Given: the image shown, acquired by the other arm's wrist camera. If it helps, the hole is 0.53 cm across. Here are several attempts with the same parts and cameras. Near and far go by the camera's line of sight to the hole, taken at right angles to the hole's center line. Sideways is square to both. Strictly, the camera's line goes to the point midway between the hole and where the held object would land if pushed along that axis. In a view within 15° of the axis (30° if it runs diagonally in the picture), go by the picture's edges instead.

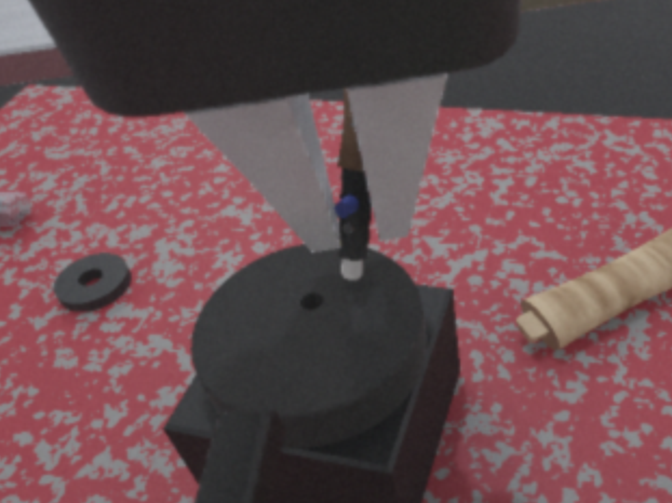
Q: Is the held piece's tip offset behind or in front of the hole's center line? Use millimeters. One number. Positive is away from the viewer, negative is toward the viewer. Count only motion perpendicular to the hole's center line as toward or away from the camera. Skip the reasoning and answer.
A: 3.6
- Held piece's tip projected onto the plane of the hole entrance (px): (352, 279)

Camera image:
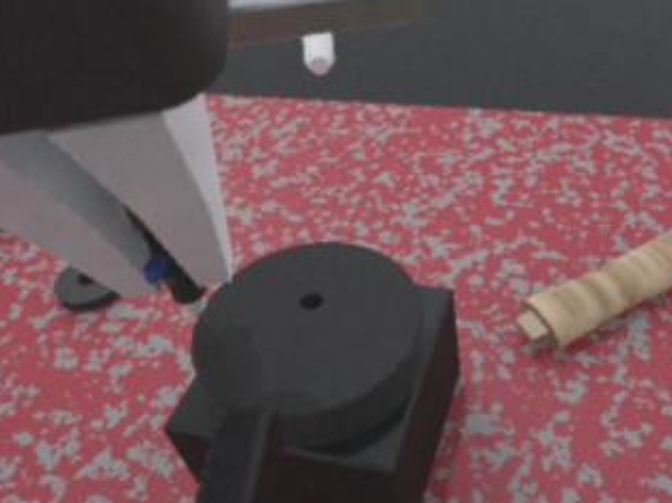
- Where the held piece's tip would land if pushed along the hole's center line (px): (203, 322)

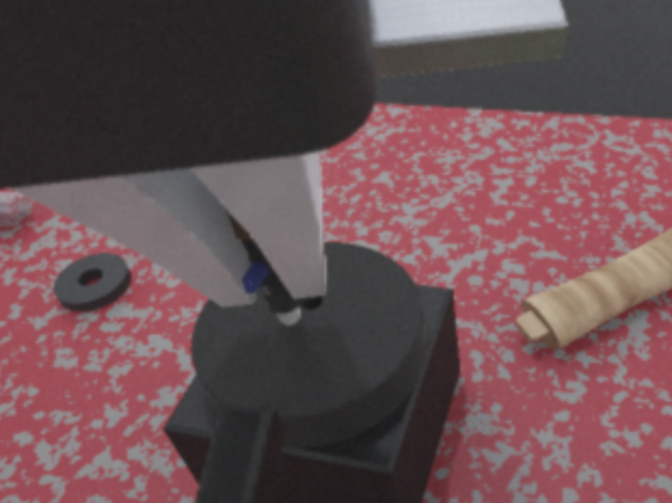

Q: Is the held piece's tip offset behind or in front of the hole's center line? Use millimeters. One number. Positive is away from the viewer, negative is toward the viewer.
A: -5.0
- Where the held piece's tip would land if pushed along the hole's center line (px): (292, 323)

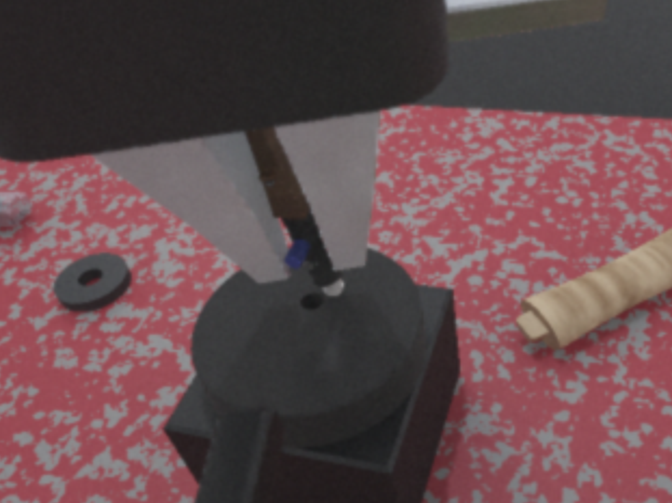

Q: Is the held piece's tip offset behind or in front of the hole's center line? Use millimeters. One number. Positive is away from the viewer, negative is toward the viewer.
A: 0.7
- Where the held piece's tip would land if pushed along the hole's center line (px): (335, 292)

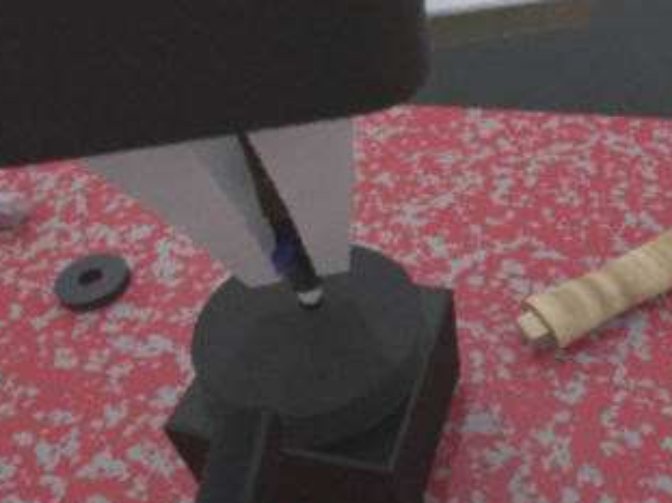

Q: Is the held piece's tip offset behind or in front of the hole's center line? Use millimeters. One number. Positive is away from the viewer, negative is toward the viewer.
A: 0.0
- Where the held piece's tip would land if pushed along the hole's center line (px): (311, 301)

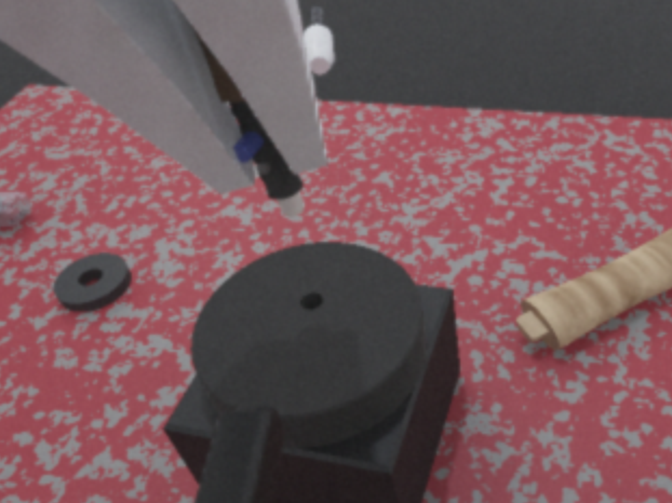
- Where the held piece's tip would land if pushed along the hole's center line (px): (320, 300)
